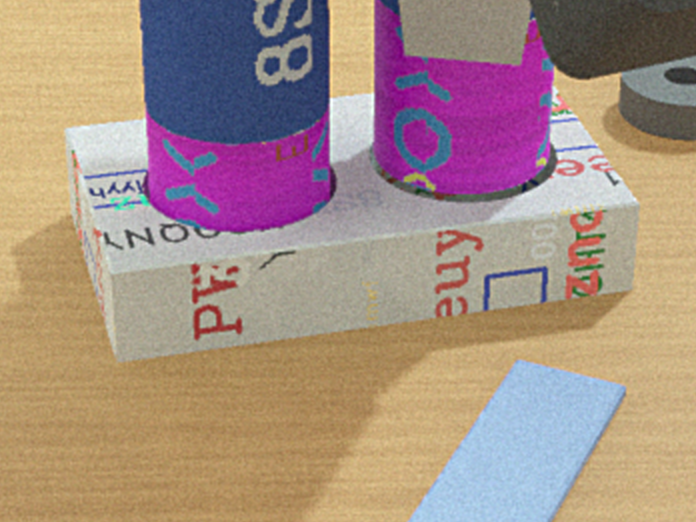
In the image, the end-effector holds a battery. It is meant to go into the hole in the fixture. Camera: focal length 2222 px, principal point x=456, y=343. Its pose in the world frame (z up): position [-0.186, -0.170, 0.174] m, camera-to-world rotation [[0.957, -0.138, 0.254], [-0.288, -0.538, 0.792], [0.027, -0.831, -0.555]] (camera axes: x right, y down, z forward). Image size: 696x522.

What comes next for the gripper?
It's lined up and straight, so slide it straight in.
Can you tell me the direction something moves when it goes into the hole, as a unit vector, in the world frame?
[0.00, 0.00, -1.00]
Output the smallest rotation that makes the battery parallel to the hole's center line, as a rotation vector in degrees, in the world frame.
[0, 0, 0]
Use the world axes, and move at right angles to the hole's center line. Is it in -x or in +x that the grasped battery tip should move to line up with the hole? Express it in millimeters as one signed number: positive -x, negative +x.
-1
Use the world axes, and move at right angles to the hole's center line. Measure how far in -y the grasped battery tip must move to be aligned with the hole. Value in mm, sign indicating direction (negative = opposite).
-1
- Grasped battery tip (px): x=461, y=152
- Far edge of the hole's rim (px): x=464, y=111
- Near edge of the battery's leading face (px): x=459, y=196
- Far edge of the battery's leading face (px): x=462, y=110
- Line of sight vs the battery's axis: 61°
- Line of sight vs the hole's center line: 61°
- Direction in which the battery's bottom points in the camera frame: [-0.03, 0.83, 0.56]
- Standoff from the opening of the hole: 1 mm
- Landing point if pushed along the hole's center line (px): x=460, y=157
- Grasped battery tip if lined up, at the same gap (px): x=463, y=150
